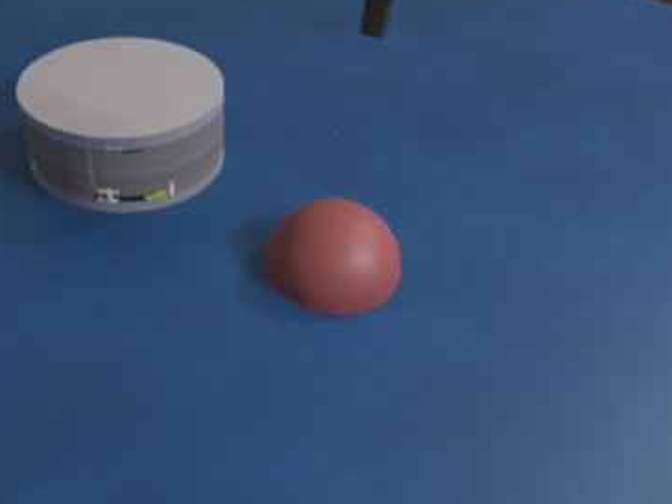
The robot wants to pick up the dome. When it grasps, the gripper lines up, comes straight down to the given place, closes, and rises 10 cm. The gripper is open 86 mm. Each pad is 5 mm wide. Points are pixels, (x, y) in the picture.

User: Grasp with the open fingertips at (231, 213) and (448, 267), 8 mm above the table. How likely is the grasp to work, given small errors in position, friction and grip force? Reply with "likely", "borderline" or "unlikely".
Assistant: likely
